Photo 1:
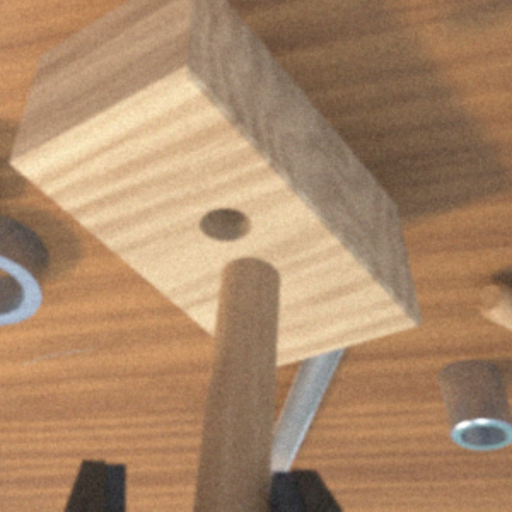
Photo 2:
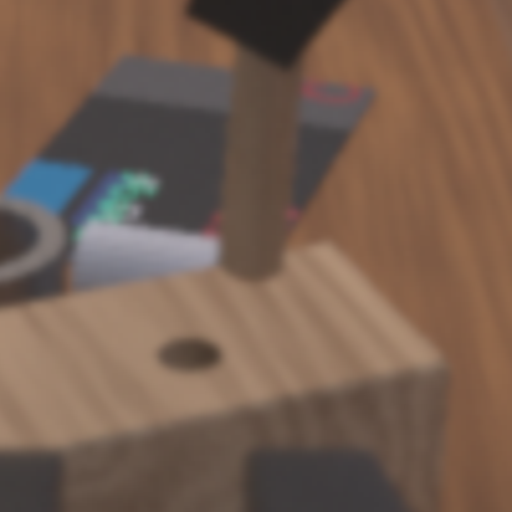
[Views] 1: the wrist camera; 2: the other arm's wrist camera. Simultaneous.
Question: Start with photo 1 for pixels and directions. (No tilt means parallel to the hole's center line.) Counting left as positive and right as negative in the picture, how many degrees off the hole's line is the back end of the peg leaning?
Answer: 5°
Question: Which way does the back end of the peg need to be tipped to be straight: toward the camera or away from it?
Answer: The back end needs to be tipped away from the camera.
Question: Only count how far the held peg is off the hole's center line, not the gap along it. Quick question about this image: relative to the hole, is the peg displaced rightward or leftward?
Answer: It's displaced rightward.
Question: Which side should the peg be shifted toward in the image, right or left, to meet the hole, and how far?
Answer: Left, 4.1 mm
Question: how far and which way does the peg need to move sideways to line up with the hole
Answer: 4.1 mm left
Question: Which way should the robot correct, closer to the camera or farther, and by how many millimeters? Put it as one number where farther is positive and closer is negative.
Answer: +8.8 mm
